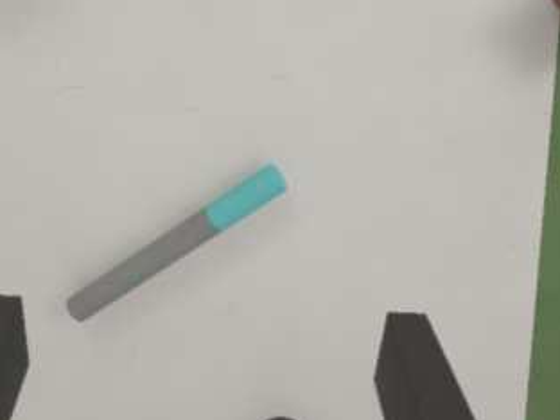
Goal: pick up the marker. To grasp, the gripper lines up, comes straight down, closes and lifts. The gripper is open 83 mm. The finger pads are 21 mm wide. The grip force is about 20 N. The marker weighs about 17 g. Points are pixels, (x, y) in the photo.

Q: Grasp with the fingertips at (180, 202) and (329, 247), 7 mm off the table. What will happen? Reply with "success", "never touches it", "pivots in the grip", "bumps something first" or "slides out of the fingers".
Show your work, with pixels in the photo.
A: Way in: clear.
The fingers overlap it by 10 mm from their tips.
Width at the pads: 36 mm
Once gripped, the pads press on it head-on.
Weight: about 17 g
Center of mass: (171, 246), 31 mm horizontally from the middle of where it's gripped
The pads can hold that.
Answer: success
